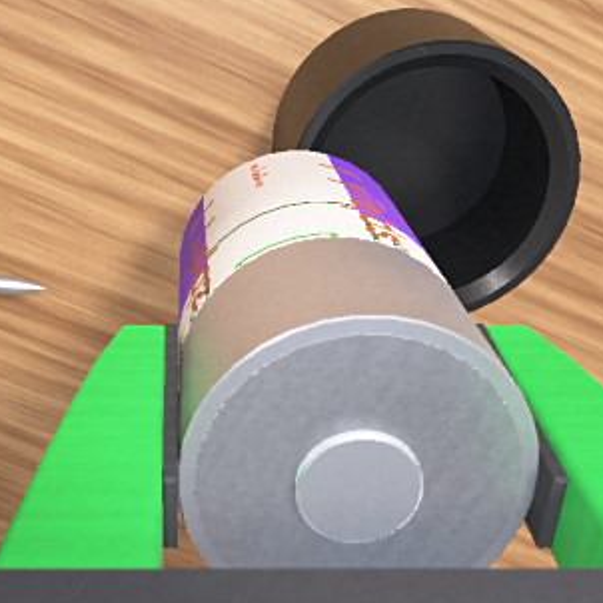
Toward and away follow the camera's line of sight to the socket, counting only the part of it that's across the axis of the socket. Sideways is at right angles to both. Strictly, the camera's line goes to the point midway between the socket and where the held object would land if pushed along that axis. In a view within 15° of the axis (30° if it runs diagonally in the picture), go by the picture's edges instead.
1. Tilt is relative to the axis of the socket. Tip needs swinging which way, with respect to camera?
Toward the camera.
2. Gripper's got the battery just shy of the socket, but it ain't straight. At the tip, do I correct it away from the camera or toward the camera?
Toward
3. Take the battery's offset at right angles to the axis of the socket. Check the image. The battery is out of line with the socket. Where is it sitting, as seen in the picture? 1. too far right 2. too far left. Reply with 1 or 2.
2
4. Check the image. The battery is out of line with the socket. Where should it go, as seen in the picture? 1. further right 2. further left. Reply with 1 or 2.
1
